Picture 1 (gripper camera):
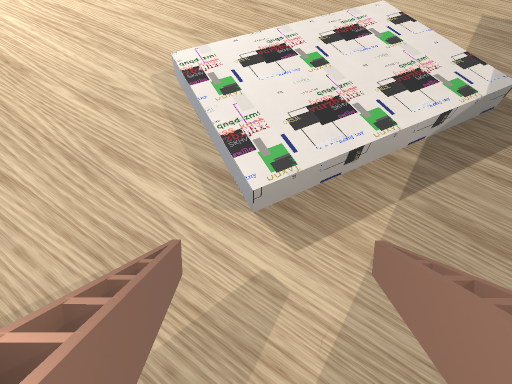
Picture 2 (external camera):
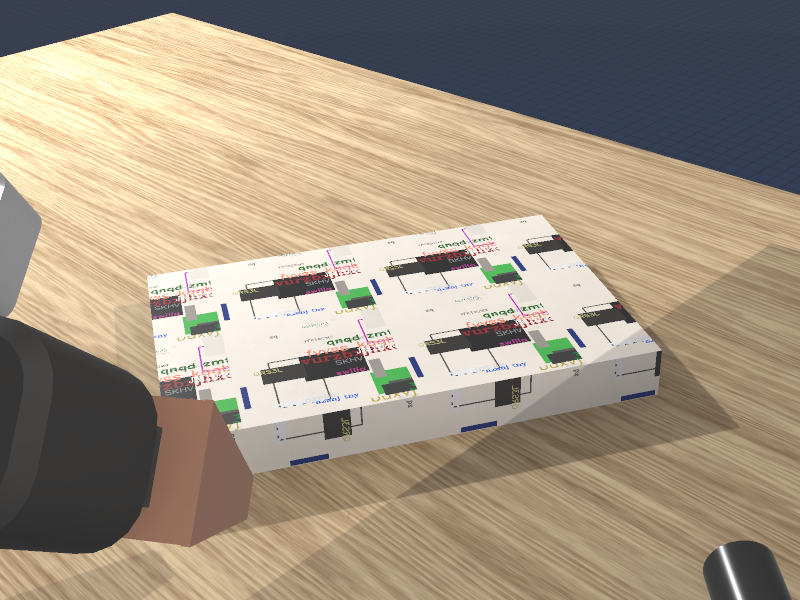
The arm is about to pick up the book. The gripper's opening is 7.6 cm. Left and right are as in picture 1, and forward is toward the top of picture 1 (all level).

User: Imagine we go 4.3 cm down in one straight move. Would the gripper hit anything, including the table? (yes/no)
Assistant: yes
